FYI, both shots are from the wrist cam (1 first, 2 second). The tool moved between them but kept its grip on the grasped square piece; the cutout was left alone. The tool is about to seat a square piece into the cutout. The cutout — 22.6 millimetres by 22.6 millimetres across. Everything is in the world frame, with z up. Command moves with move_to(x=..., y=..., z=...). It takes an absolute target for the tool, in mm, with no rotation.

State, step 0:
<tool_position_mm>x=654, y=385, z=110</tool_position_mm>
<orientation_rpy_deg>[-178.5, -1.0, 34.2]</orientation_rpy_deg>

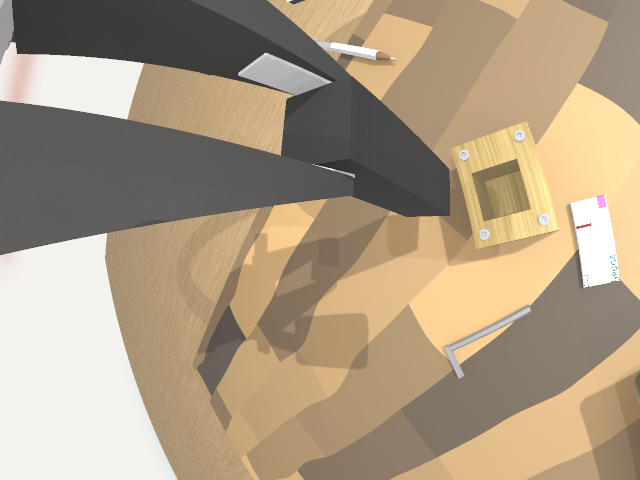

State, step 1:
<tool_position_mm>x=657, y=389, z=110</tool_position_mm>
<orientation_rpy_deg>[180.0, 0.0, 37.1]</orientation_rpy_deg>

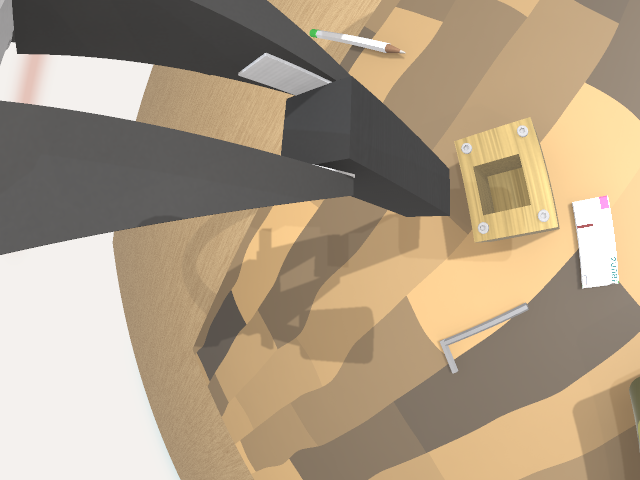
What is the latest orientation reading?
[180.0, 0.0, 37.1]
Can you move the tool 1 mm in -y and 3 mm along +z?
move_to(x=657, y=388, z=113)
